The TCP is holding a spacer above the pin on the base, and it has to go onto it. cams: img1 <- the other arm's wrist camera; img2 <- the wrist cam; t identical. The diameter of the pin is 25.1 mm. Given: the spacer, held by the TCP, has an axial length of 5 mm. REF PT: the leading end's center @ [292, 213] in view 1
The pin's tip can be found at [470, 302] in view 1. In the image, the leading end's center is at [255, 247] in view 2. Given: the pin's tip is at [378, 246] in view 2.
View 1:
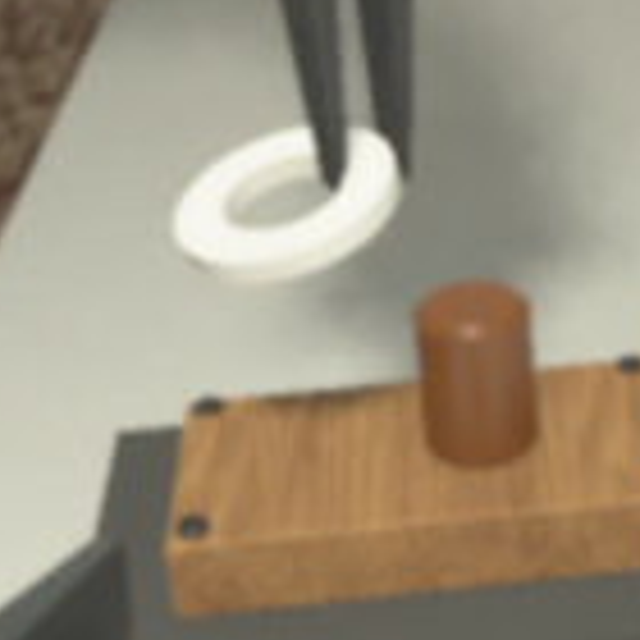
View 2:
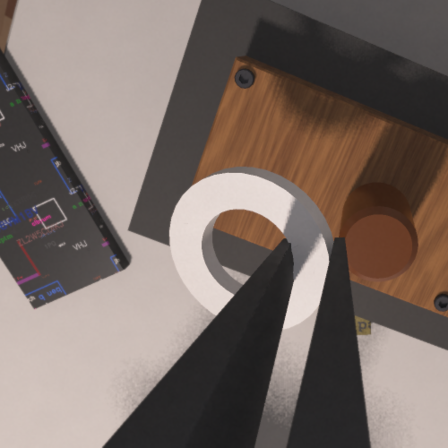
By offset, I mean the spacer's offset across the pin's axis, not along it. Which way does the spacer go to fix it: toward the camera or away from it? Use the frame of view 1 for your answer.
Away from the camera, 3.3 mm.
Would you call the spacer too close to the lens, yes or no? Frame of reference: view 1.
Yes
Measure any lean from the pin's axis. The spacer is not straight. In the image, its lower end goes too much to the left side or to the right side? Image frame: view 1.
right
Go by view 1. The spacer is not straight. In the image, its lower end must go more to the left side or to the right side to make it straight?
left
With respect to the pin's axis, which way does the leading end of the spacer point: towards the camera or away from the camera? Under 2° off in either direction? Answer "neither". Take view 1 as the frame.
away
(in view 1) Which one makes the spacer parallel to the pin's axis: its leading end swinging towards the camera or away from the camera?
towards
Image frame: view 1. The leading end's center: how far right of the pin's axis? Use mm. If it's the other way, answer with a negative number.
-33.7
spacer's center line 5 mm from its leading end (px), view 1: [283, 192]
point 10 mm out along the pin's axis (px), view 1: [467, 258]
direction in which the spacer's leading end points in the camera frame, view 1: [0.24, 0.73, 0.64]
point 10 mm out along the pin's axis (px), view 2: [378, 259]
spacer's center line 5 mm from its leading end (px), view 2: [247, 255]
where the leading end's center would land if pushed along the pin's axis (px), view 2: [271, 218]
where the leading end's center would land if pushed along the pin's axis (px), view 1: [307, 325]
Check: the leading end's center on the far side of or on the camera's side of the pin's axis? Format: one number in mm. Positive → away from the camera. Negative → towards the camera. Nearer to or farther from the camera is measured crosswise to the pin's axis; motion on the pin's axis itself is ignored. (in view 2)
-2.0
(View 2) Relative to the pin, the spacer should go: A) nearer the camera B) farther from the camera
B
